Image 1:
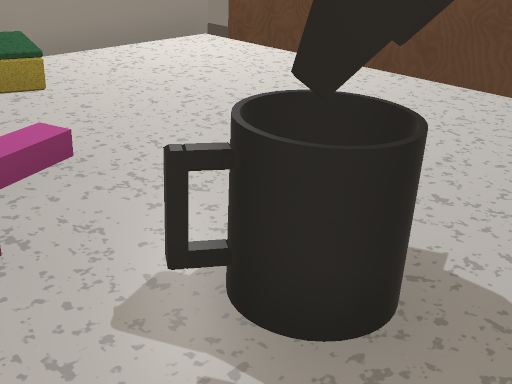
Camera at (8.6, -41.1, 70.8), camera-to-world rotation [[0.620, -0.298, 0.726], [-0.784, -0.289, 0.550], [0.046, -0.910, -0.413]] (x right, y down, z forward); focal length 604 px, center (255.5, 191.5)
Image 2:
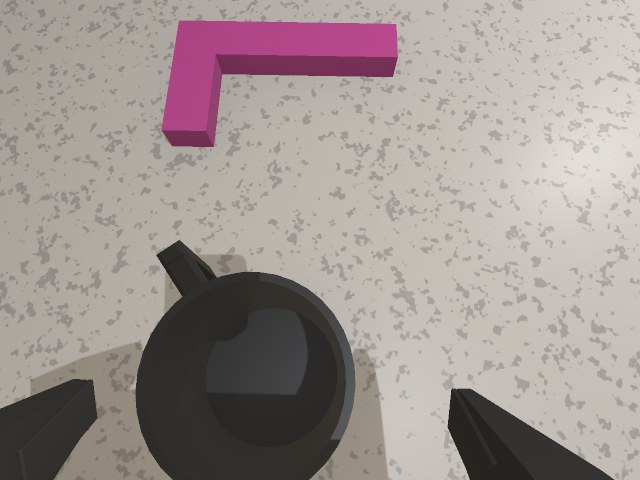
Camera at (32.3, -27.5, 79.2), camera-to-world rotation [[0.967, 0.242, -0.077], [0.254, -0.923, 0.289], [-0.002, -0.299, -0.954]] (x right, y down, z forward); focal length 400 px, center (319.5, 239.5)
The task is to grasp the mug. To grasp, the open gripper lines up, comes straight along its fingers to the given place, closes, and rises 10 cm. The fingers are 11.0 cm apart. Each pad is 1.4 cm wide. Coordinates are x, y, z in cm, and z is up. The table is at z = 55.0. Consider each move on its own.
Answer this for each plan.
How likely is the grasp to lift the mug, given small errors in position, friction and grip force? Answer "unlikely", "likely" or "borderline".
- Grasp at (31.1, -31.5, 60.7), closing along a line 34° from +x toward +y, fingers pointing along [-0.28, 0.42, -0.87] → unlikely
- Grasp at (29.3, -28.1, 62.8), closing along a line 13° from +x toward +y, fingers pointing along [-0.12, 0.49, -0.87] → likely
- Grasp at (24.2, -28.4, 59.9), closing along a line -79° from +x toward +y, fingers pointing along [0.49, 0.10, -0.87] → unlikely
